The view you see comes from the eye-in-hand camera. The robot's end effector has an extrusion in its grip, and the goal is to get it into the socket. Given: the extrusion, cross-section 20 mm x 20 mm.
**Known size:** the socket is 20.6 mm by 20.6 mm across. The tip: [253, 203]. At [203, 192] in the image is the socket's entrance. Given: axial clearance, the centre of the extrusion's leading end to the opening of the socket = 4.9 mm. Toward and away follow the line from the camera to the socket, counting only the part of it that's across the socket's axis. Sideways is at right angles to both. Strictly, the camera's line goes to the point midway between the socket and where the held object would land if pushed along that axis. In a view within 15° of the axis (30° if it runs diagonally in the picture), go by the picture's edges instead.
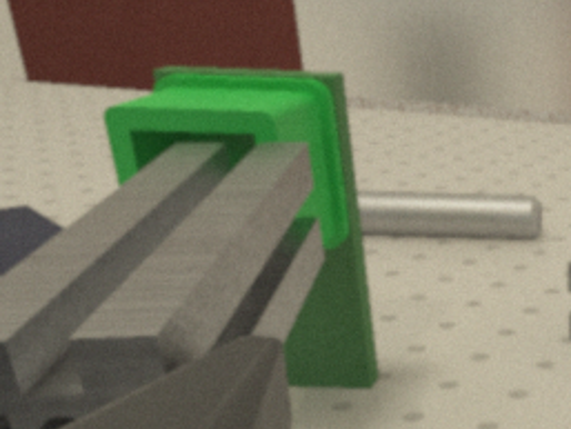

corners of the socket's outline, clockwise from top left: [128, 129], [254, 133], [273, 252], [154, 249]
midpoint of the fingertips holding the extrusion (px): [135, 368]
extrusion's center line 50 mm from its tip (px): [163, 314]
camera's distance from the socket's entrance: 19.2 cm
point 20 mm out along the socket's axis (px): [145, 224]
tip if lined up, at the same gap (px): [190, 200]
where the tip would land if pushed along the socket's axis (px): [264, 195]
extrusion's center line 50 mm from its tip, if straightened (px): [89, 307]

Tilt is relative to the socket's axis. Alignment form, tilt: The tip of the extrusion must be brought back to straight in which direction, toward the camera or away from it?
The tip must be brought back 7.7° toward the camera.

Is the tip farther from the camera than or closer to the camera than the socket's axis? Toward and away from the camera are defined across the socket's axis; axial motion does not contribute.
closer

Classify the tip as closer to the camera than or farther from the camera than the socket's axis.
closer

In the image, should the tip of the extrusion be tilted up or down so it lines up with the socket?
down

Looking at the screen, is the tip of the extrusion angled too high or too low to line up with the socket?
Too high
